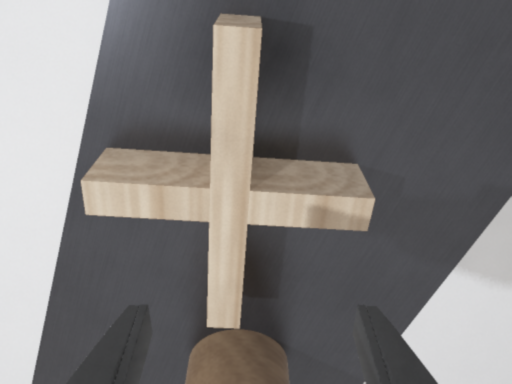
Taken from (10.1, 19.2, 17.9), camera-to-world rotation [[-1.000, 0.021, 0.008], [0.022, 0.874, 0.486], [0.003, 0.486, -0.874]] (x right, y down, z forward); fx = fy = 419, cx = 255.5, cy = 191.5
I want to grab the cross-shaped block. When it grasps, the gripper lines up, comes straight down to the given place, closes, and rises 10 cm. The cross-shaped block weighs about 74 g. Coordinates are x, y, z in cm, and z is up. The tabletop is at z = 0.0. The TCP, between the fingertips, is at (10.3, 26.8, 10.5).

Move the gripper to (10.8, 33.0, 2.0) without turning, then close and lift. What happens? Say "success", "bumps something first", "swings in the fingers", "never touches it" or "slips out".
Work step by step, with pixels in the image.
Open fingertips: (196, 279) and (296, 279)
Their height above the table: 2.0 cm
Way in: clear.
The fingers overlap it by 1.3 cm from their tips.
Width at the pads: 1.5 cm
Once gripped, the pads press on it head-on.
Weight: about 74 g
Center of mass: (231, 187), 4.9 cm horizontally from the middle of where it's gripped
The pads can hold that.
Answer: success
